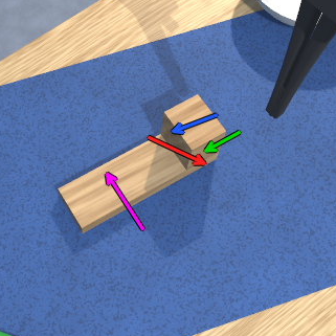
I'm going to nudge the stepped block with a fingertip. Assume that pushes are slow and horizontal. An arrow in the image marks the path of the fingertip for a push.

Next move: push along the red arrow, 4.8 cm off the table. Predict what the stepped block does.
It slides along with almost no turn.
